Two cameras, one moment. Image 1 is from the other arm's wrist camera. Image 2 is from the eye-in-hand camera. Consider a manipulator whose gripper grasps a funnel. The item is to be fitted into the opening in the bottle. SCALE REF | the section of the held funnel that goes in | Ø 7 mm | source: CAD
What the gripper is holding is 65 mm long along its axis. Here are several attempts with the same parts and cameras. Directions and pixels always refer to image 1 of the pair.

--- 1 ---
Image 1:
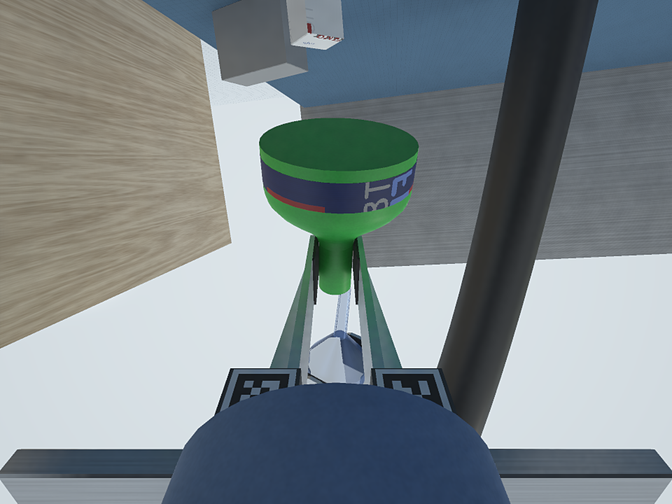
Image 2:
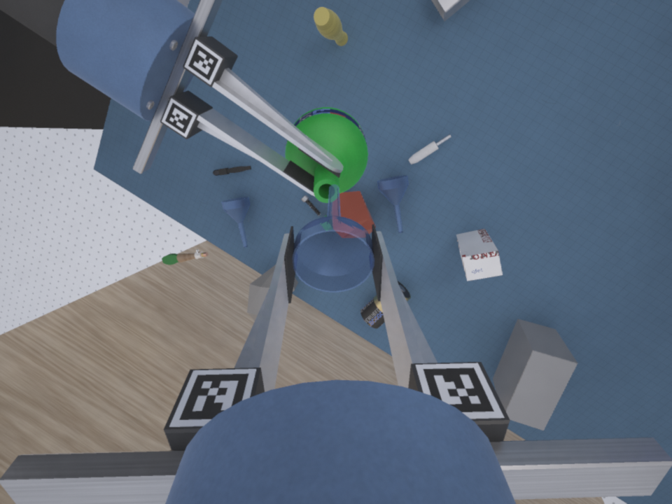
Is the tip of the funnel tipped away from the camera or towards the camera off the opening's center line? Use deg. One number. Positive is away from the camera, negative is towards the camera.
-0.2
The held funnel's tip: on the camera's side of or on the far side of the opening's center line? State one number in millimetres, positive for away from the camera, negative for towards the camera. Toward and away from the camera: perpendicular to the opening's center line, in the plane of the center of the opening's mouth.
2

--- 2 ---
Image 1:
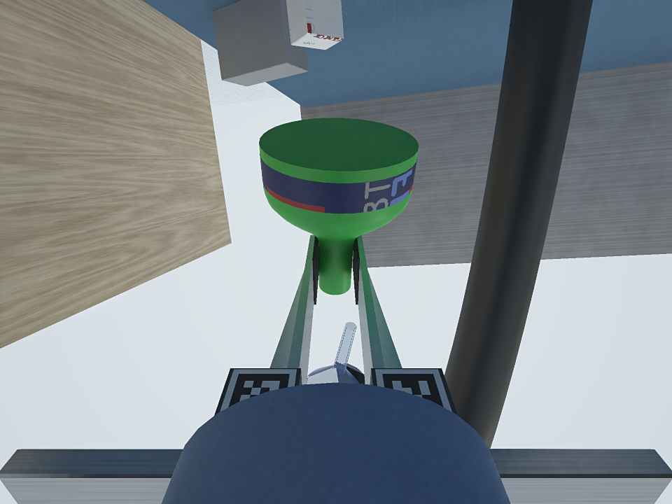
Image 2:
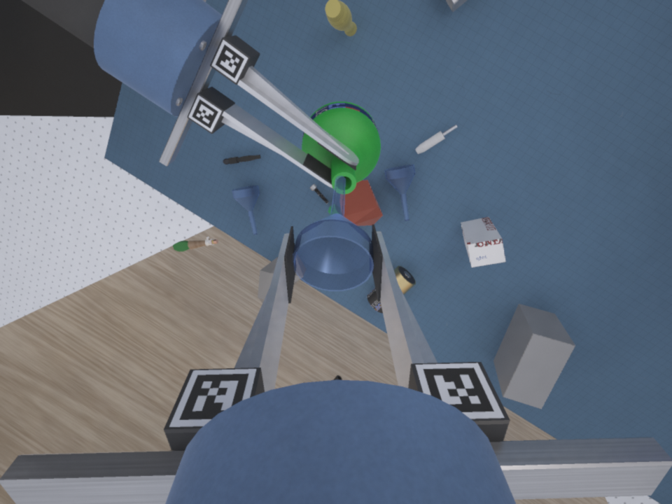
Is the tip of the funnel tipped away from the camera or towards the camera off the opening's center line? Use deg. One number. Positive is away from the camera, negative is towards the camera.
0.4
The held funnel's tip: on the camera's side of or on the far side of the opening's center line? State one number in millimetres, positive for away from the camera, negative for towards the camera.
-9

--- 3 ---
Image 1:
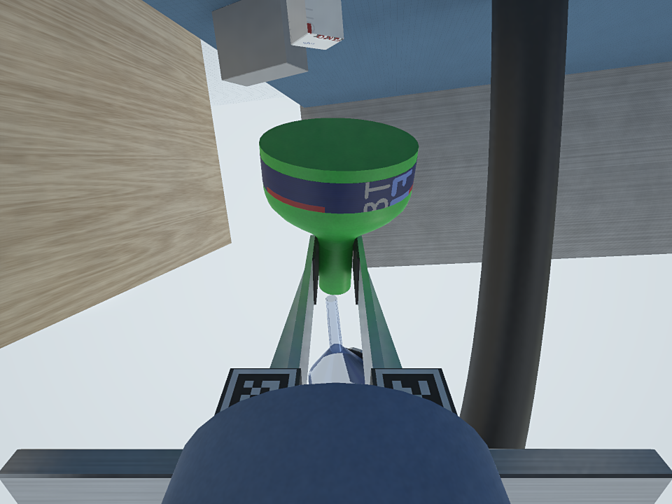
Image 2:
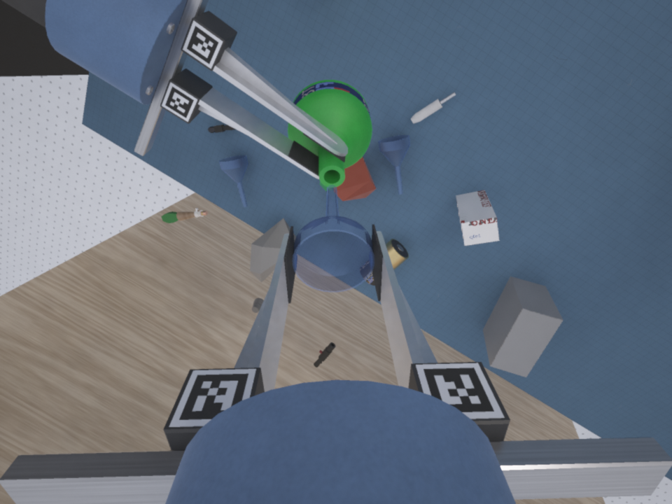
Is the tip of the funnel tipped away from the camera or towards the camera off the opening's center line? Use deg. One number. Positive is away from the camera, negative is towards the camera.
4.8
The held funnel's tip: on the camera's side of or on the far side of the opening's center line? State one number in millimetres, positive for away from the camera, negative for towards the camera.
1
